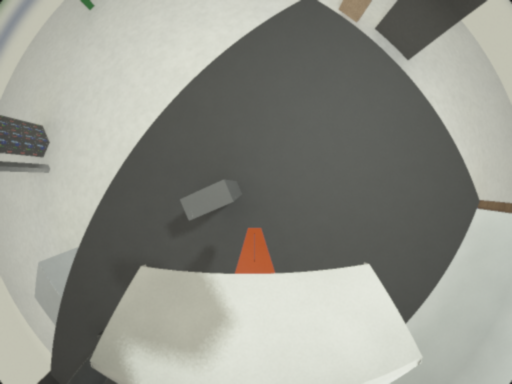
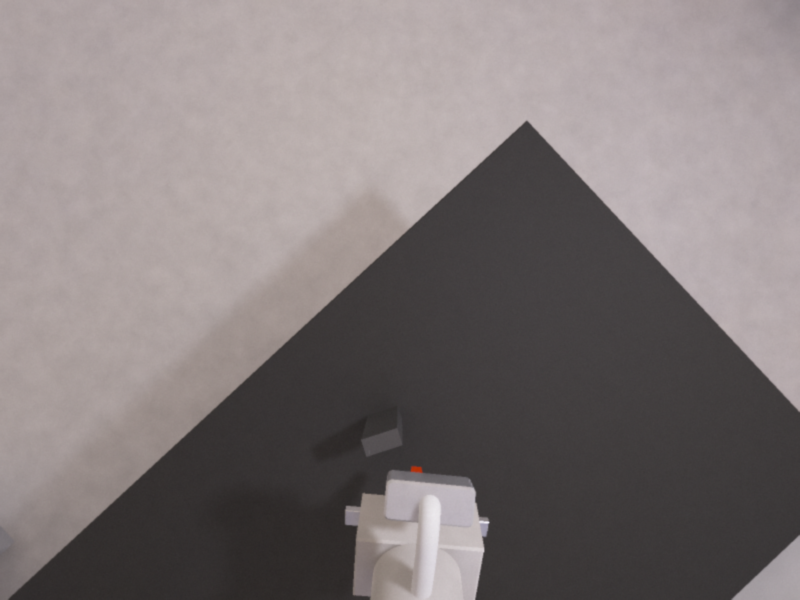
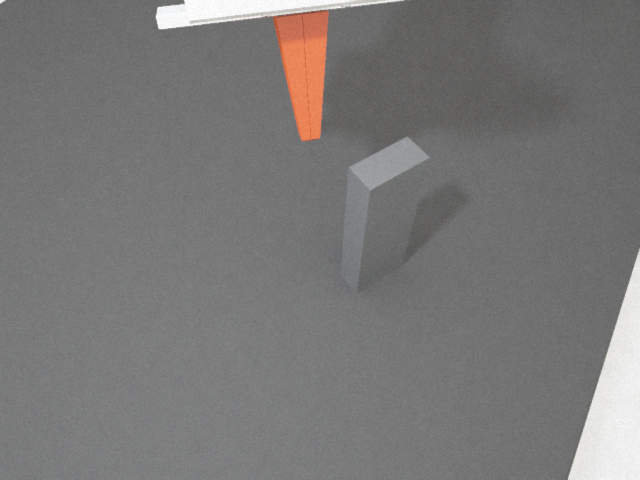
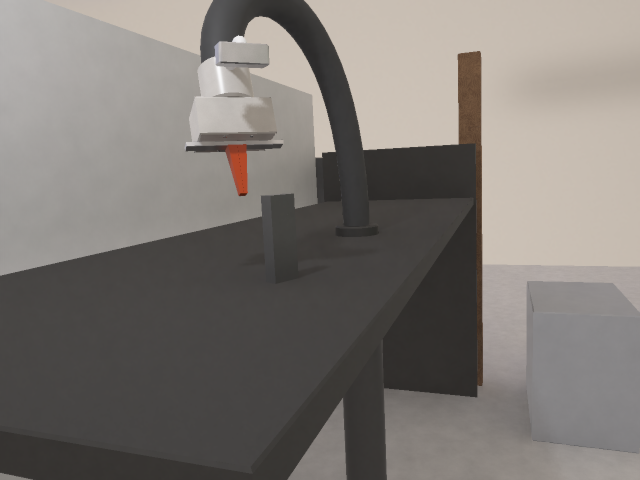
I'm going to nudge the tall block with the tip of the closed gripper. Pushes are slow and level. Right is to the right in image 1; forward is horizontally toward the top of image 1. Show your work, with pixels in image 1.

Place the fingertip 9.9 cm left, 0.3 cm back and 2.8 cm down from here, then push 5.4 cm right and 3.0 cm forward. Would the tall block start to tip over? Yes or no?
Center of mass: [218, 196]
Path: [154, 225] to [204, 195]
The push is 8.1 cm up, and the edge of the base is 1.9 cm past the center of mass.
Tipping takes table friction over about 0.2, and most tables have more.
Answer: Yes
